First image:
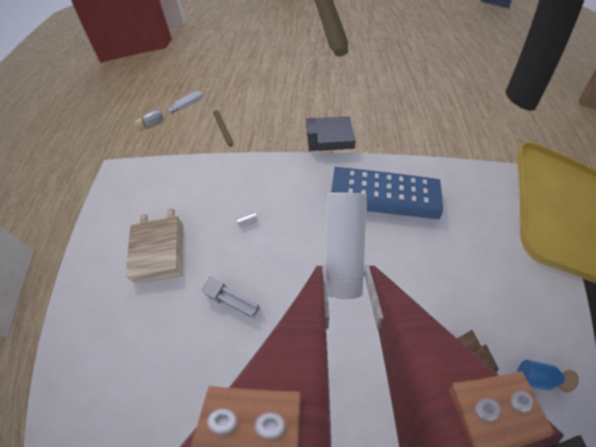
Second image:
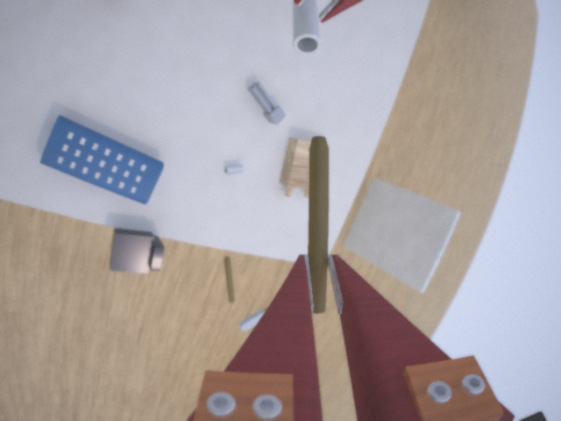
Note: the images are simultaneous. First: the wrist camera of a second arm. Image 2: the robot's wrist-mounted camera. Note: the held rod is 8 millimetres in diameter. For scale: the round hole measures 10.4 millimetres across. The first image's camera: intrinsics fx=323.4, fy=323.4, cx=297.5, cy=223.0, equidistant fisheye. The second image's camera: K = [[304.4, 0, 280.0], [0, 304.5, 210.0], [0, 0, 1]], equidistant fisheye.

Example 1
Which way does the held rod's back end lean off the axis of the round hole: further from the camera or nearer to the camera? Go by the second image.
further

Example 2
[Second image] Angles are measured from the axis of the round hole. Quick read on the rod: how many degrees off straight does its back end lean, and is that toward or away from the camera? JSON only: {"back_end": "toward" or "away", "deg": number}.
{"back_end": "away", "deg": 17.1}

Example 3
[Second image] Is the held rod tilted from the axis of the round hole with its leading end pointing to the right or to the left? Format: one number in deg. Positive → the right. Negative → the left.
2.2

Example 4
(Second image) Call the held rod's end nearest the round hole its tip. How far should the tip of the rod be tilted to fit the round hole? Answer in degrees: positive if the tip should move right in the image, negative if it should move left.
-2.2°

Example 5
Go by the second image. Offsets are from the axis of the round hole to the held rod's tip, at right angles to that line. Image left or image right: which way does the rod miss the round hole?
Image right

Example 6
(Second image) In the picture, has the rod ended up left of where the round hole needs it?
No
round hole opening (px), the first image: (346, 193)
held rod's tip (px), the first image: (341, 52)
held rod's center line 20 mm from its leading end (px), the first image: (330, 19)
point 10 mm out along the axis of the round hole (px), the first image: (346, 167)
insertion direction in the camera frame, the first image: [-0.02, 1.00, 0.05]
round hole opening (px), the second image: (307, 45)
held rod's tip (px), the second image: (318, 137)
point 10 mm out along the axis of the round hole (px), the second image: (308, 58)
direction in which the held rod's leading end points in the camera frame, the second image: [0.02, -1.00, 0.01]
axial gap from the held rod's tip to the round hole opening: 5.64 cm
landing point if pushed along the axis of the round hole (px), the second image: (312, 45)
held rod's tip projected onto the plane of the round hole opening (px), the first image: (341, 193)

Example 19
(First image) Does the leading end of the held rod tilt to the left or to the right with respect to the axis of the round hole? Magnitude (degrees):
12.4° right

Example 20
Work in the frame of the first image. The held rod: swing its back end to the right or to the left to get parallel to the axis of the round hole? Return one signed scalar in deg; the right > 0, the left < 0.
12.4
